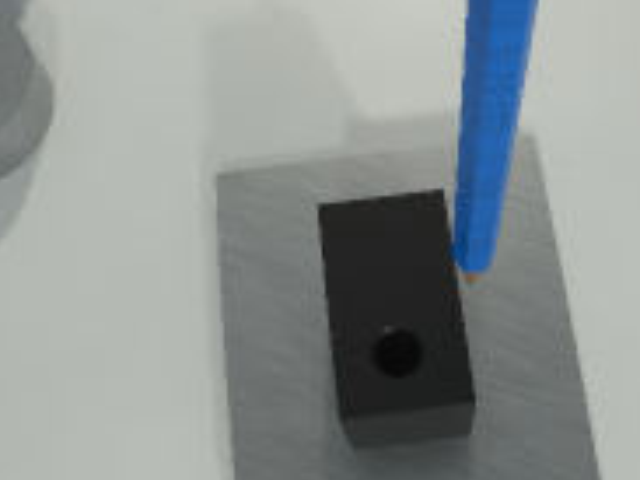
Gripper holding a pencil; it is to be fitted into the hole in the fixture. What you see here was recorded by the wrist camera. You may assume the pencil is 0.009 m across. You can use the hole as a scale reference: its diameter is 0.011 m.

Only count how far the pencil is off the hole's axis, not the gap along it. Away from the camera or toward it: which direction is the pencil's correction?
Toward the camera.
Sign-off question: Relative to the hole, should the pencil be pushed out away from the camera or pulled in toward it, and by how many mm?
In toward the camera, 13.6 mm
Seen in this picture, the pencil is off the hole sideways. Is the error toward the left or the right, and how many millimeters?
Toward the right, 16.2 mm
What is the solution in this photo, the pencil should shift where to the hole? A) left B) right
A
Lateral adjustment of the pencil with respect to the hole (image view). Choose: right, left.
Left
